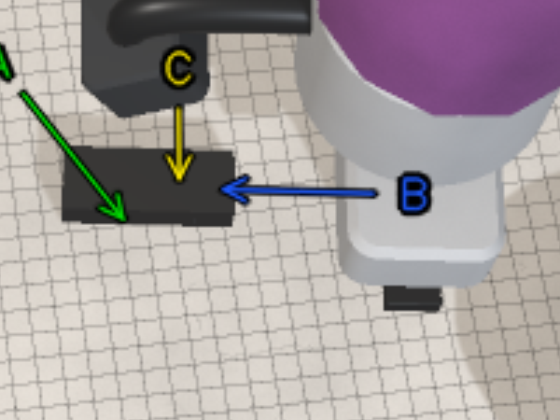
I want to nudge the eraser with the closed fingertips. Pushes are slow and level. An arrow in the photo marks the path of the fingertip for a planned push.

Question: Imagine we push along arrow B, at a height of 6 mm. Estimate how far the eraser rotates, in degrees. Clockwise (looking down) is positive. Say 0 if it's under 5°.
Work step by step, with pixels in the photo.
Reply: The push goes from [374, 193] to [223, 189].
In the photo, it goes mostly left.
The center of mass is at [147, 186].
The push's line passes through the center of mass.
Pushing left, through the center of mass, slides it with almost no turn.
Answer: 0
